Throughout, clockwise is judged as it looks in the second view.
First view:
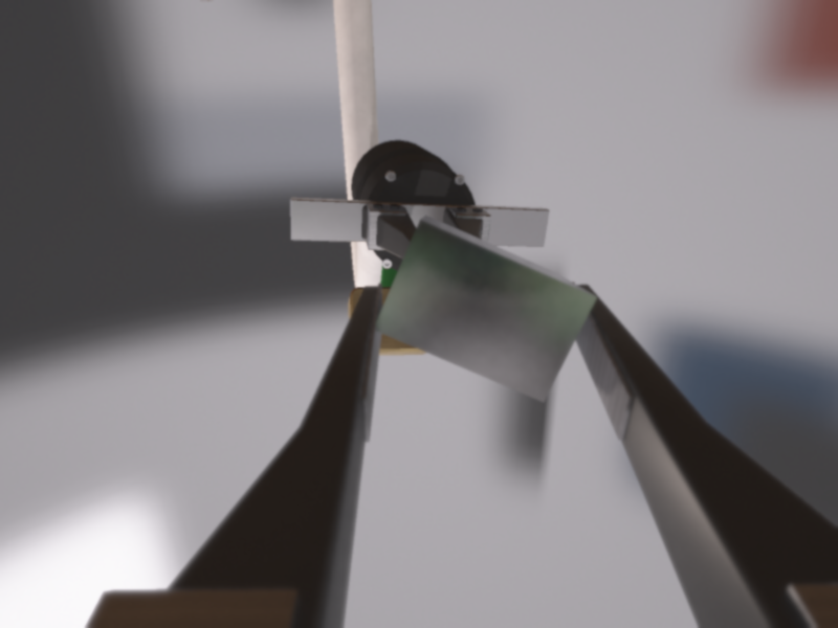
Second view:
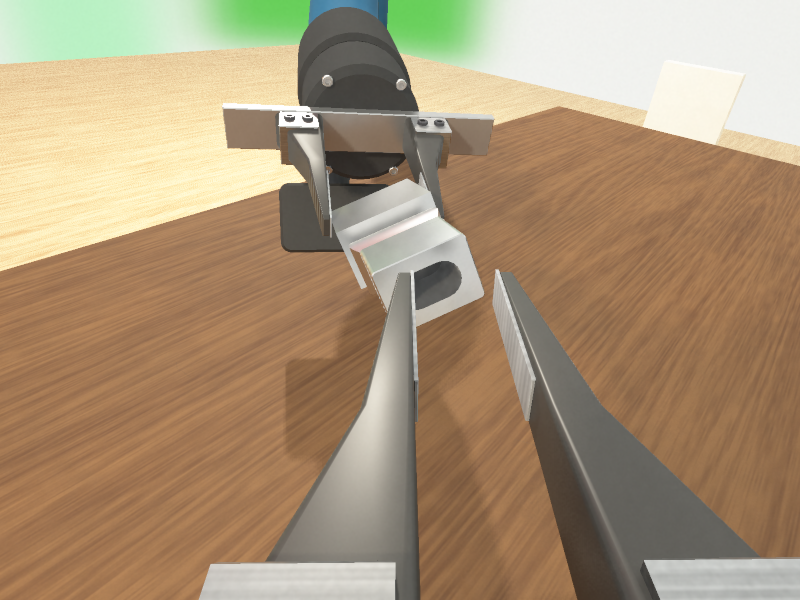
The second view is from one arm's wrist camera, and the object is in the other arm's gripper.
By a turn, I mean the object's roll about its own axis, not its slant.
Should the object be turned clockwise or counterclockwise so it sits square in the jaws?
Clockwise

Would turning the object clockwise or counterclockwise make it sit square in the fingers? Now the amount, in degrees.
23.7° clockwise

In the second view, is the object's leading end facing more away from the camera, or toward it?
Toward
